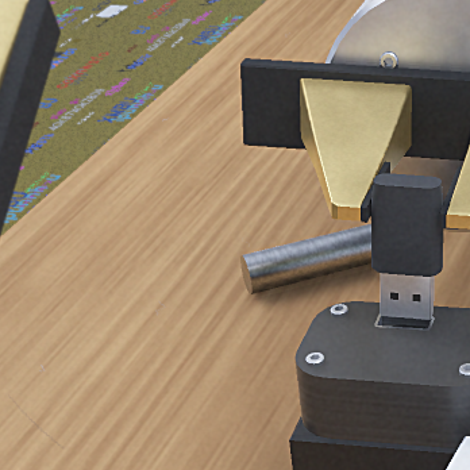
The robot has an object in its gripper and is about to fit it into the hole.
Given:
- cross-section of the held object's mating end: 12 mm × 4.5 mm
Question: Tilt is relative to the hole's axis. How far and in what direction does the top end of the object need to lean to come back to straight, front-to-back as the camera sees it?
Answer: 4° toward the camera
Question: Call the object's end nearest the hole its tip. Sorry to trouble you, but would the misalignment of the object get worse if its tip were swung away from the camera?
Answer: No
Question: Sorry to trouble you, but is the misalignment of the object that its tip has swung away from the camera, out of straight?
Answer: No
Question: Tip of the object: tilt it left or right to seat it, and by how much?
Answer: Right by 4°
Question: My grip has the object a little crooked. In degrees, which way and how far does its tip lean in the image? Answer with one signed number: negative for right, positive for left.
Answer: 4°
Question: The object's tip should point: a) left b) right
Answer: b
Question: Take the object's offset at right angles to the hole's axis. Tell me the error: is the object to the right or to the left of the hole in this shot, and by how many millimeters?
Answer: To the right, 1 millimeter
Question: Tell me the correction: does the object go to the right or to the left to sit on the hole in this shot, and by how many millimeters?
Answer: To the left, 1 millimeter
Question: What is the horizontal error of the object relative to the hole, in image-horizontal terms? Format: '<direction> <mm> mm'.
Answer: right 1 mm
